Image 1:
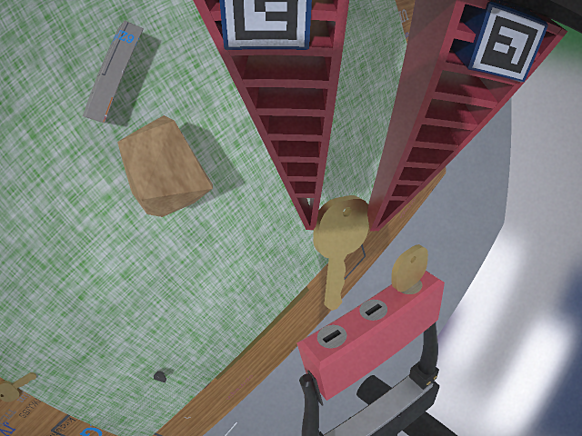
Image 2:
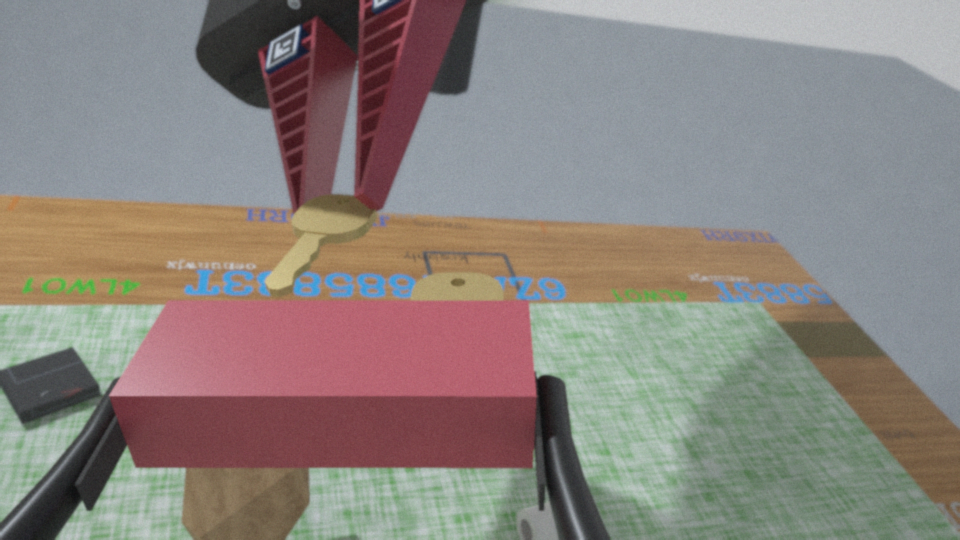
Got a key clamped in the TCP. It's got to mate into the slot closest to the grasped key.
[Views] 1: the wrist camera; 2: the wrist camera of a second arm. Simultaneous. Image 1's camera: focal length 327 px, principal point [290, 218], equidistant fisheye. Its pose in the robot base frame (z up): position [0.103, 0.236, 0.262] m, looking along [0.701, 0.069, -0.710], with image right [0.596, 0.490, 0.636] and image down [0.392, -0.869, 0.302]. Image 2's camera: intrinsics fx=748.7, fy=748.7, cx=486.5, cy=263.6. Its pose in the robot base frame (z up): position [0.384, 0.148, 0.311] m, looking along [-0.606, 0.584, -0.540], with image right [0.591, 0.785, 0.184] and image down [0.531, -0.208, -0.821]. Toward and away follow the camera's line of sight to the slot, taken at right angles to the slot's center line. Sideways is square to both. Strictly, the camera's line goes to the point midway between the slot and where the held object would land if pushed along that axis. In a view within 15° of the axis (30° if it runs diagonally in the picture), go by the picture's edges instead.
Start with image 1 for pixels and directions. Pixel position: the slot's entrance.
[331, 336]

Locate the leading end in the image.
[333, 308]

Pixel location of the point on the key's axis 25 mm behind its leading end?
[338, 262]

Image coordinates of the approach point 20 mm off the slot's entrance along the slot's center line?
[327, 309]

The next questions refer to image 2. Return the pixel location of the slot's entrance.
[243, 332]

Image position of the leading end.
[274, 292]

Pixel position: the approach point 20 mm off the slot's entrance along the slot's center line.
[263, 286]

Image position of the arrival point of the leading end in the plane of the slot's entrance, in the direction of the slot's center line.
[257, 334]

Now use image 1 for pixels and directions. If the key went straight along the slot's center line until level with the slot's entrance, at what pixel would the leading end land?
[336, 332]

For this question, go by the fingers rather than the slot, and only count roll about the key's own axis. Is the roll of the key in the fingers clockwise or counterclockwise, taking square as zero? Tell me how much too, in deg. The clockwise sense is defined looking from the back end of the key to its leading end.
counterclockwise, 27°

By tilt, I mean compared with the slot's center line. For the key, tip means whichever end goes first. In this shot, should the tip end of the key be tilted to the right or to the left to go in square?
It should be tilted to the right.

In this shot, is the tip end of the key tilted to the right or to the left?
It's tilted to the left.

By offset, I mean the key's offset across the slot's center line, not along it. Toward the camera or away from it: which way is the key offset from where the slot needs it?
Away

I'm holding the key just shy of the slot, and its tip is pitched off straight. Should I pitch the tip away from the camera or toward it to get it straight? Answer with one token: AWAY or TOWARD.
AWAY

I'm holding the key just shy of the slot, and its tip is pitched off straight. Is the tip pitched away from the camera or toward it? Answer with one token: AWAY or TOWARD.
TOWARD

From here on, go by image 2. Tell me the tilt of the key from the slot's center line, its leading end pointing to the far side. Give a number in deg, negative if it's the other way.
+7

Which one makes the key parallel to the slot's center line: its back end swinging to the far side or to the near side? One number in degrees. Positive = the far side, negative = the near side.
+7
